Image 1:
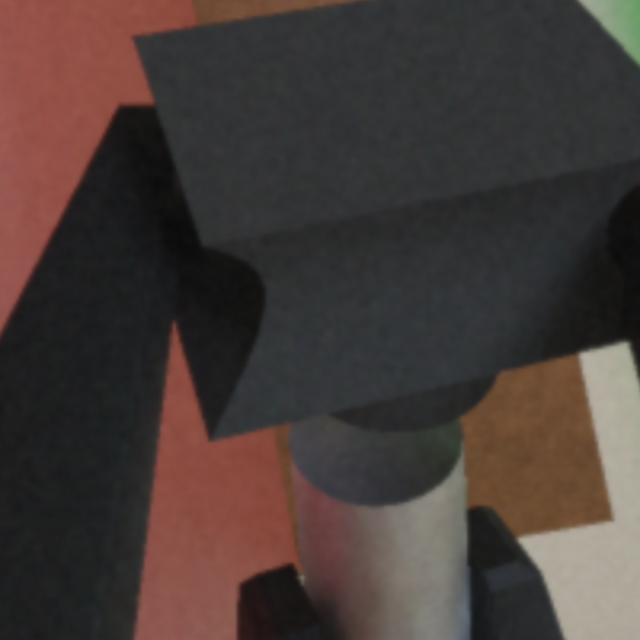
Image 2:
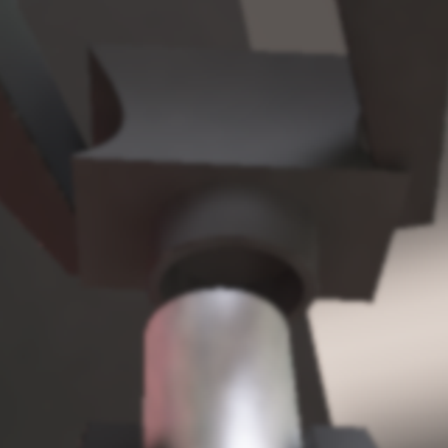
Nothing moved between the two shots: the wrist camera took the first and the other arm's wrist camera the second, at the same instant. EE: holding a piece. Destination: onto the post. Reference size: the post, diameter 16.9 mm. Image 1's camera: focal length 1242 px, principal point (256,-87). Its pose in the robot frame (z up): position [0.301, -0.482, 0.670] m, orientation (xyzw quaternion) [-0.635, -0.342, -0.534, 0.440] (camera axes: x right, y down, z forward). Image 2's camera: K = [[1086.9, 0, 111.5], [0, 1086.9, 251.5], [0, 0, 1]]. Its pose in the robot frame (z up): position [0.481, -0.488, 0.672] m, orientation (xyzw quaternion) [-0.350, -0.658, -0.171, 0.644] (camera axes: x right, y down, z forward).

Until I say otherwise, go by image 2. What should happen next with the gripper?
Tilt the piece's rear end 4° left and 7° away from the camera, pivoting on its leading end. Shift the piece 2.2 mm left and 2.0 mm toward the camera. Then guide it straight on.
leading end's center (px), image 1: (387,338)
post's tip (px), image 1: (375,434)
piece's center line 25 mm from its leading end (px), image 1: (401,131)
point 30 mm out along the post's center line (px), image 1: (356,175)
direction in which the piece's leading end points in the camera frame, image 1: [0.00, 0.88, 0.48]
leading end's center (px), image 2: (231,290)
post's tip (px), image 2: (216,339)
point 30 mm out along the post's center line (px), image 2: (207,175)
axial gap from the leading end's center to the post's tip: 9.6 mm
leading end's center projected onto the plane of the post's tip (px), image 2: (235,348)
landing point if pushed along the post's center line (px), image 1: (391,415)
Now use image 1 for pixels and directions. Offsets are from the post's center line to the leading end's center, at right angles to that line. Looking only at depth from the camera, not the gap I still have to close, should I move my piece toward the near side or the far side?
Toward the near side.
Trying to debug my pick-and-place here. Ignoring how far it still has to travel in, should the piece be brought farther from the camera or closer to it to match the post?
Closer
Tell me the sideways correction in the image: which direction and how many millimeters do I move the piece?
Left, 1.8 mm
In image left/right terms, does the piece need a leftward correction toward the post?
Yes
